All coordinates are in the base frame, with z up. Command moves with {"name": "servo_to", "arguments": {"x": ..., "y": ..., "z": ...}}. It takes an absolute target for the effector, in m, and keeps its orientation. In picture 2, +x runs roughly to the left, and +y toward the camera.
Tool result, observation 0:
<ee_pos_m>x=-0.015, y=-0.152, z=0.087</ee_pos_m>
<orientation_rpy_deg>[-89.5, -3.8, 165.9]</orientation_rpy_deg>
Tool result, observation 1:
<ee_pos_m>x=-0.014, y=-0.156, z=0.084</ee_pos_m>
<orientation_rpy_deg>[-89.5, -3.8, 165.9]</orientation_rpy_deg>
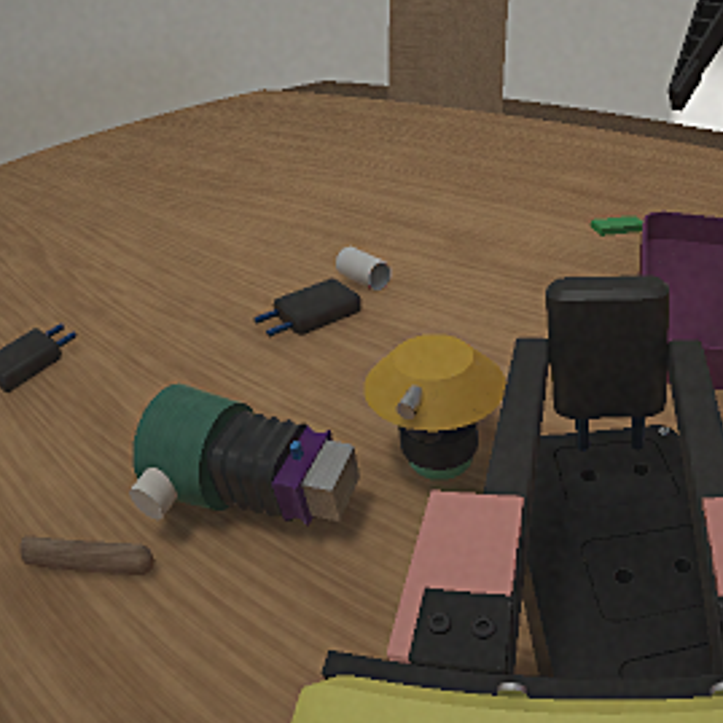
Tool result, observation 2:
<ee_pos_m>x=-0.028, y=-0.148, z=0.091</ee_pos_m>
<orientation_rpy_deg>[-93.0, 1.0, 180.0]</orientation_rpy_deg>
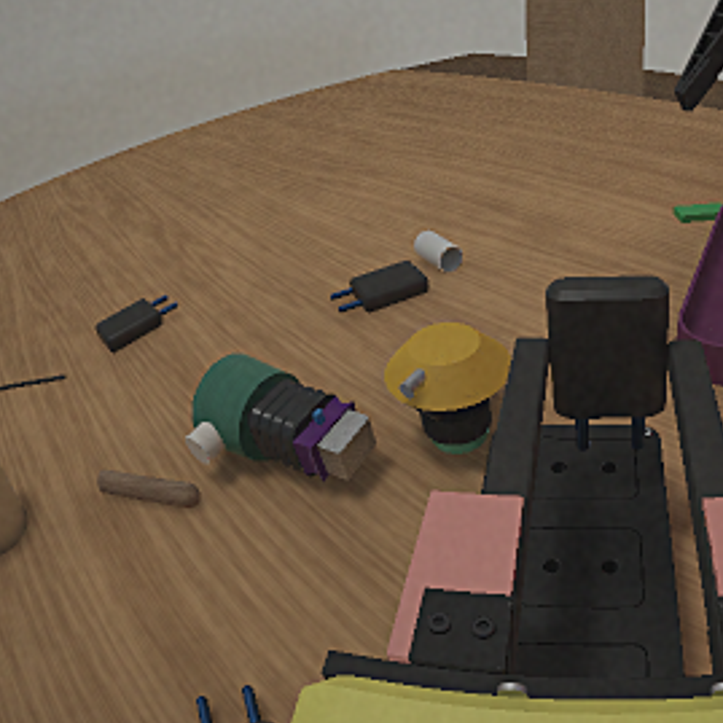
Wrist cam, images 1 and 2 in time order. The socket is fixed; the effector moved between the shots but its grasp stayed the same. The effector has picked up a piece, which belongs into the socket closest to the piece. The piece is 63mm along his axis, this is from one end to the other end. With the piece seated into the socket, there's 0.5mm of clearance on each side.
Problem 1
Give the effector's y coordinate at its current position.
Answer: -0.148 m
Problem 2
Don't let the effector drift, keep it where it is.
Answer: {"name": "servo_to", "arguments": {"x": -0.028, "y": -0.148, "z": 0.091}}
